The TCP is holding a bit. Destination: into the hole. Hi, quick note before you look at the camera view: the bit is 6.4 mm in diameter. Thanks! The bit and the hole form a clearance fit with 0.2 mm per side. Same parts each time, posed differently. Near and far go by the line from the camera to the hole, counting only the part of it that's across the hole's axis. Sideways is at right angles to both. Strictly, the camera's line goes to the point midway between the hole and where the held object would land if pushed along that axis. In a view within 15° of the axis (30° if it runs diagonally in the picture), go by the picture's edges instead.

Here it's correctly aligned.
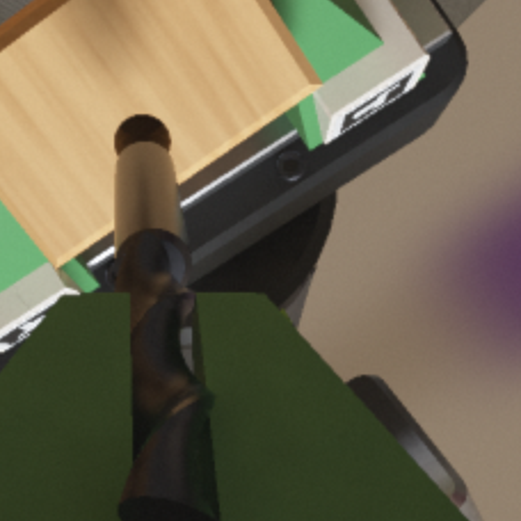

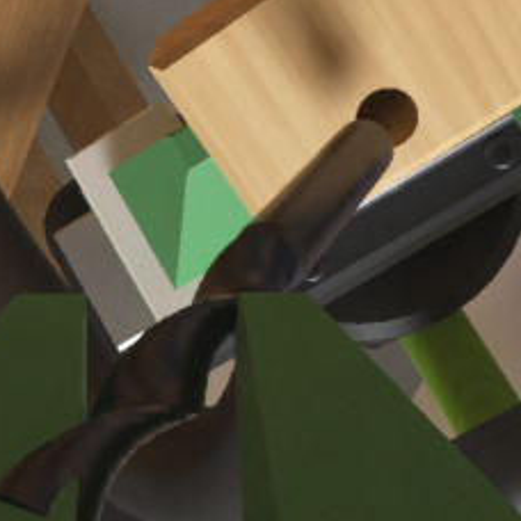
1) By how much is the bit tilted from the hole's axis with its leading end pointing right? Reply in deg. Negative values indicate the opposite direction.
20
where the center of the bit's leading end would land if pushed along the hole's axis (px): [357, 133]

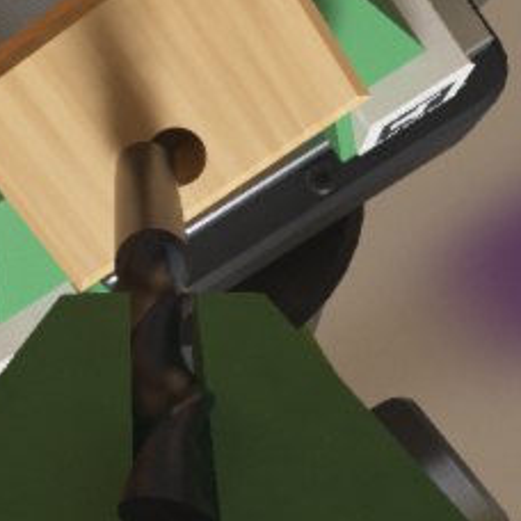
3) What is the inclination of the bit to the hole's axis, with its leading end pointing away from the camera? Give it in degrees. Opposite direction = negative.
0
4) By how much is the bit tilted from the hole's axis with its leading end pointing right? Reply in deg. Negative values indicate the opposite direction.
0
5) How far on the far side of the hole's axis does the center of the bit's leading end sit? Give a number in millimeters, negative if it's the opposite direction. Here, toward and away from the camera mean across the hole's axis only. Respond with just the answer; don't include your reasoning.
0.2
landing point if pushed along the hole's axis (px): [144, 164]

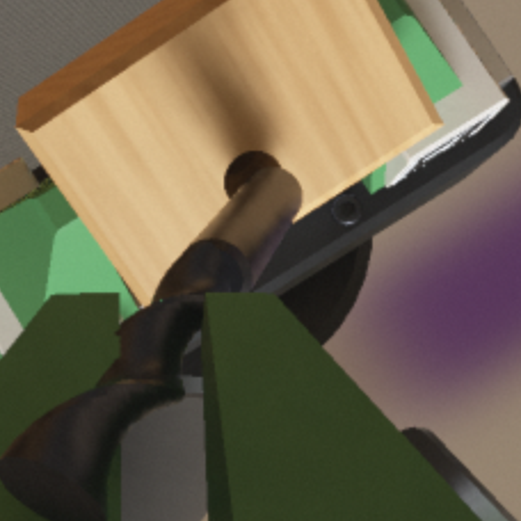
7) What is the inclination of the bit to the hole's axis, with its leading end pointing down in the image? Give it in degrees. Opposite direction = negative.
1
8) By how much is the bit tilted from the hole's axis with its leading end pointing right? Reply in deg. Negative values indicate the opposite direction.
21
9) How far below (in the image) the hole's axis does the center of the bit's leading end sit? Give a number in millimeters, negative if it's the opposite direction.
0.7
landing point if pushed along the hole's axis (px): [267, 186]
